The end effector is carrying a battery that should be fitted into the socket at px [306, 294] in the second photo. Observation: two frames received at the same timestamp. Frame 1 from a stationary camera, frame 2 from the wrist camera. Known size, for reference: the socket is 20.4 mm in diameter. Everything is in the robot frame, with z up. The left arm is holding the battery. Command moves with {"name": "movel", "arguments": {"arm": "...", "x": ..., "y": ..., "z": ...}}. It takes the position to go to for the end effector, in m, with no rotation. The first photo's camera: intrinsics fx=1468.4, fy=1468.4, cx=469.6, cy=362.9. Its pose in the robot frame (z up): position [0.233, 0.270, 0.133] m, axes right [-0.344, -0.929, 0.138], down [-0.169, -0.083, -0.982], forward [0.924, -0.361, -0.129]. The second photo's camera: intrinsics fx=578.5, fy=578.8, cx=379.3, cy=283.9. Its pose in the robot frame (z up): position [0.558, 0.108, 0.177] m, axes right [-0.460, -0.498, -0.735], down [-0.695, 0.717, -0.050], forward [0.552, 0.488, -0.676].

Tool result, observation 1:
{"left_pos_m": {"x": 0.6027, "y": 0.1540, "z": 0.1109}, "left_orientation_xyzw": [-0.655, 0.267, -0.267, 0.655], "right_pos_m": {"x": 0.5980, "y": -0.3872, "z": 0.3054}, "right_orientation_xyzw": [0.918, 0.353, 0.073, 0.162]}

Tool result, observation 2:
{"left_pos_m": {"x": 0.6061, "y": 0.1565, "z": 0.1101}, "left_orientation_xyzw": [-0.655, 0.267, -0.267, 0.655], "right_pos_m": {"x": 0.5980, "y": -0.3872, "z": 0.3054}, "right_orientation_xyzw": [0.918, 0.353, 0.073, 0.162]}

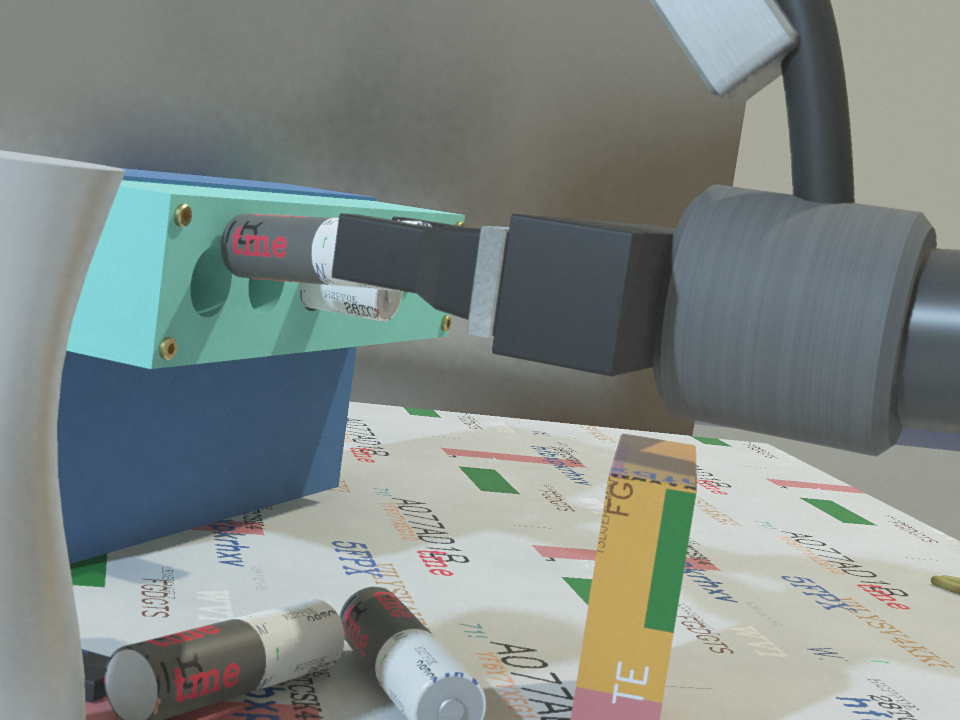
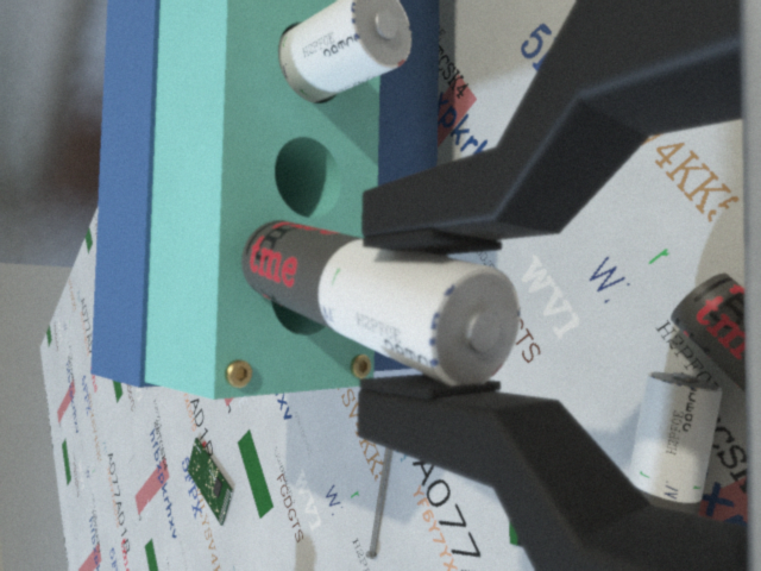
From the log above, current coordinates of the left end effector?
{"x": 0.6061, "y": 0.1565, "z": 0.1101}

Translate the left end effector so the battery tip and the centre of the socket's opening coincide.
{"name": "movel", "arguments": {"arm": "left", "x": 0.6034, "y": 0.1648, "z": 0.0991}}

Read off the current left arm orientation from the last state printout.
[-0.655, 0.267, -0.267, 0.655]

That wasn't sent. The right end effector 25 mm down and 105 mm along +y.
{"name": "movel", "arguments": {"arm": "right", "x": 0.5980, "y": -0.2822, "z": 0.2804}}
